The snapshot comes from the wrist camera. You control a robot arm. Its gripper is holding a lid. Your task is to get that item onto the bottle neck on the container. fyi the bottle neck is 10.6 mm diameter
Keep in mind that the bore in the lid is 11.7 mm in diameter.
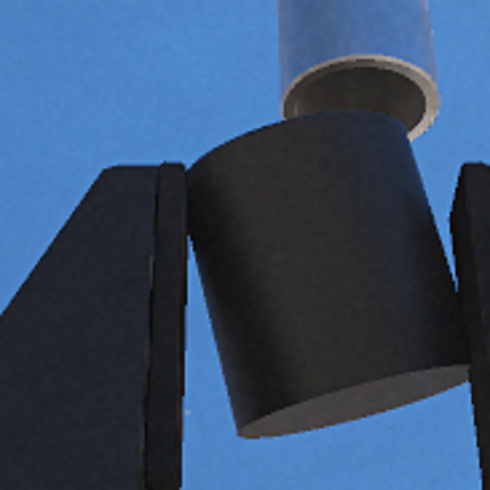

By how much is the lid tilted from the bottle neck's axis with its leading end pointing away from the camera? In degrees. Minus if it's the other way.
-18
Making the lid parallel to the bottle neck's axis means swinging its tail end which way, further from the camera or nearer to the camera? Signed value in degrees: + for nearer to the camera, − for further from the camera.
+18
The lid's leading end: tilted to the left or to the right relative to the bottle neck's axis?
left
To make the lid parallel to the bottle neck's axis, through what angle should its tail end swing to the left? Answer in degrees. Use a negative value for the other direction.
+12
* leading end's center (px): [291, 158]
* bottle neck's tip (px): [360, 109]
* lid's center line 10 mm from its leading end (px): [333, 309]
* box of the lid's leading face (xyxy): [177, 107, 403, 202]
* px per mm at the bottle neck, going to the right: 15.2
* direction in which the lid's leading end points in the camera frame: [-0.24, -0.89, 0.38]
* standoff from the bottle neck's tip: 4.2 mm
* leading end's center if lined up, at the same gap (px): [364, 160]
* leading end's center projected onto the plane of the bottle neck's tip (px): [289, 106]
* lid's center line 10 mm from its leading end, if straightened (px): [295, 295]
